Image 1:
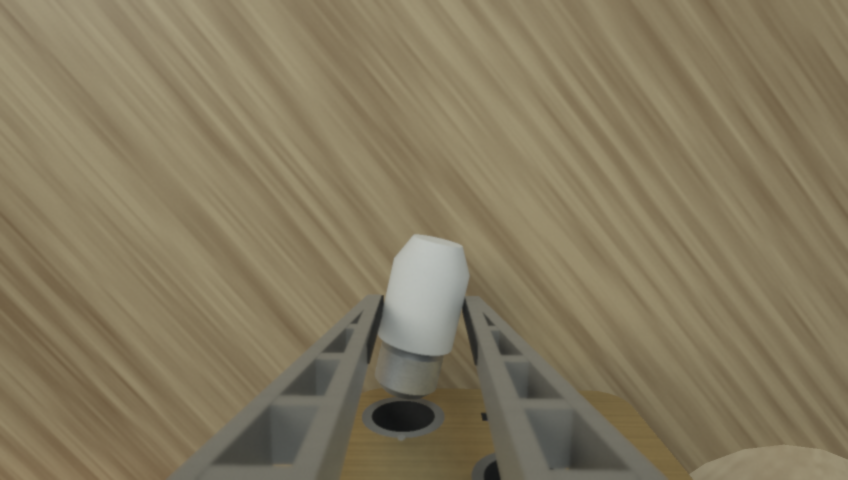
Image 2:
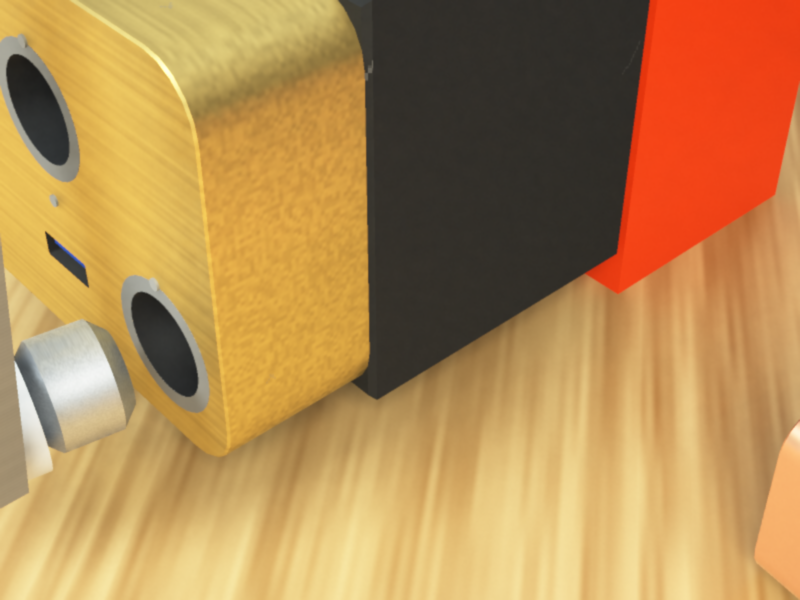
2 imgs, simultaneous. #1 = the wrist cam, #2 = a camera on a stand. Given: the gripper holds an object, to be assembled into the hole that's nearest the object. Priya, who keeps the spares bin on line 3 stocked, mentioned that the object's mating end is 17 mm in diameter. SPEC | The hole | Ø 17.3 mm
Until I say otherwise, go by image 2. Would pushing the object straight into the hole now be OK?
No. Tilt the object's back end 6.8° toward the bottom of the picture and 10.2° nearer to the camera, pivoting on its leading end. Then slide it straight in.
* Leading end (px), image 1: [403, 389]
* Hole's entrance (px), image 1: [403, 415]
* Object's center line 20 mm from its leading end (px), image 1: [419, 318]
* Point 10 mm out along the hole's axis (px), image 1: [403, 380]
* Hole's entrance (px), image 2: [164, 344]
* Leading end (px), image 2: [119, 368]
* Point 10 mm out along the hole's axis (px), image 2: [105, 375]
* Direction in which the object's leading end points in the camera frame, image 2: [0.87, -0.34, 0.36]
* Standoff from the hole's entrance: 8 mm
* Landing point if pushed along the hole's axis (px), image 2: [164, 344]
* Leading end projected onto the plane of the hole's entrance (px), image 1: [403, 415]
